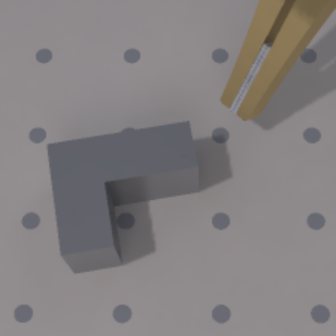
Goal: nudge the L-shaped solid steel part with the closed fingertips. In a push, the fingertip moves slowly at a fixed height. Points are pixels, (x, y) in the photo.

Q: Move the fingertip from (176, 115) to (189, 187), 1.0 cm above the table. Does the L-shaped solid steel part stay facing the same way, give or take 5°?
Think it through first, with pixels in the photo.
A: In the photo, it goes mostly down.
The center of mass is at (114, 188). Projected to the push's height, it's at (116, 192).
The push's line passes right of the center of mass.
Pushing down, right of the center of mass, turns it clockwise.
Answer: No.
